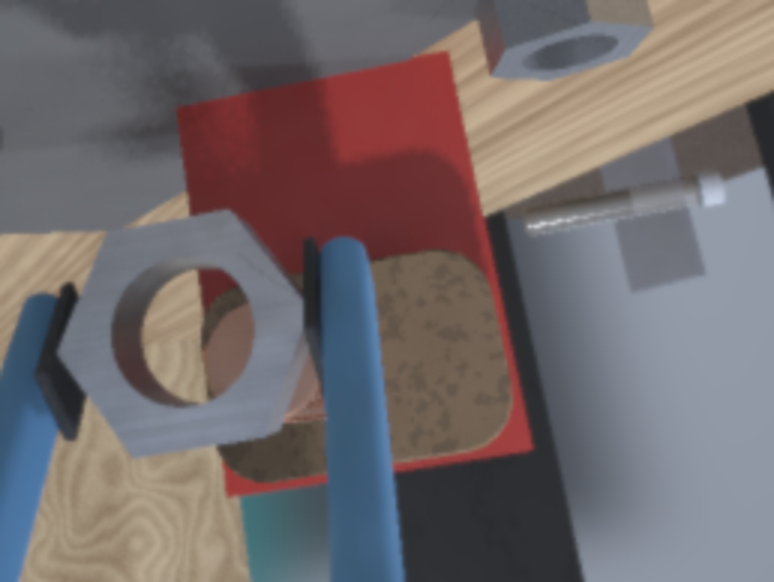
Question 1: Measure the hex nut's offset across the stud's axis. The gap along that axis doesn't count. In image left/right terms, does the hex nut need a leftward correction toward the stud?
No

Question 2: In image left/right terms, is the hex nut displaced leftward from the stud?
Yes

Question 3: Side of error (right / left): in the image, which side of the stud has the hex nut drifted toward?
Left

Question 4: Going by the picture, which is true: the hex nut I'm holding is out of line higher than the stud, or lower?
higher
